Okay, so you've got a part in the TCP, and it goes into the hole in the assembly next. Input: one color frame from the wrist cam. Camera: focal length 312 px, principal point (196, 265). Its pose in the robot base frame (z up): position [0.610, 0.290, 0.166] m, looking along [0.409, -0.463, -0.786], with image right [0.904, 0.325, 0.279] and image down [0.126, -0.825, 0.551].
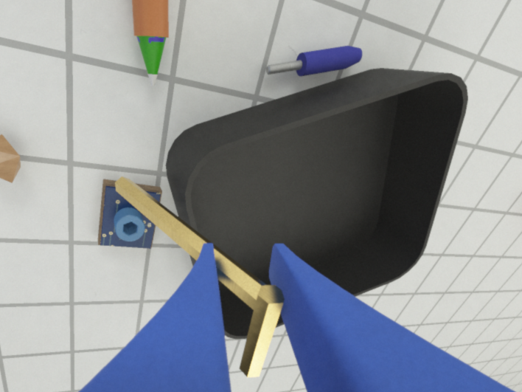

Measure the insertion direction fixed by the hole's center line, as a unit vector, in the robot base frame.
[0.00, 0.00, -1.00]
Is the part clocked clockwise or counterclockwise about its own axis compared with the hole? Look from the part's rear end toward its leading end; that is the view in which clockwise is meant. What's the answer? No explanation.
counterclockwise
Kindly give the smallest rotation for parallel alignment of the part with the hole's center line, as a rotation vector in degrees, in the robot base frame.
[2, -22, 0]
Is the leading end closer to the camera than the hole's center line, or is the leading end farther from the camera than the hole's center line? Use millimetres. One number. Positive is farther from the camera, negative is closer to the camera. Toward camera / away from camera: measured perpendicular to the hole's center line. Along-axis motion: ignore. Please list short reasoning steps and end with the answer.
Leading end at (122, 184), hole at (130, 228)
Gap along the axis ≈ 20.3 mm
Pushed straight in, it lands at (118, 169)
Its miss has a component of 61.0 px closer to the camera
Scale that way ≈ 1.95 px/mm
Offset = 61.0 / 1.95 = 31.3 mm
Final answer: -31.3
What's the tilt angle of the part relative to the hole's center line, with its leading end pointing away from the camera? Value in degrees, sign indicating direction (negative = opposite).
-8
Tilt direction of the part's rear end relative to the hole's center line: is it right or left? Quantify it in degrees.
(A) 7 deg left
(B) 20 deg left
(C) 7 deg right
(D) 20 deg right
D
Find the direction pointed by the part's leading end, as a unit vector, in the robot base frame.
[-0.37, -0.03, -0.93]
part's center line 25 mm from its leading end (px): (154, 210)
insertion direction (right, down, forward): [-0.28, -0.55, 0.79]
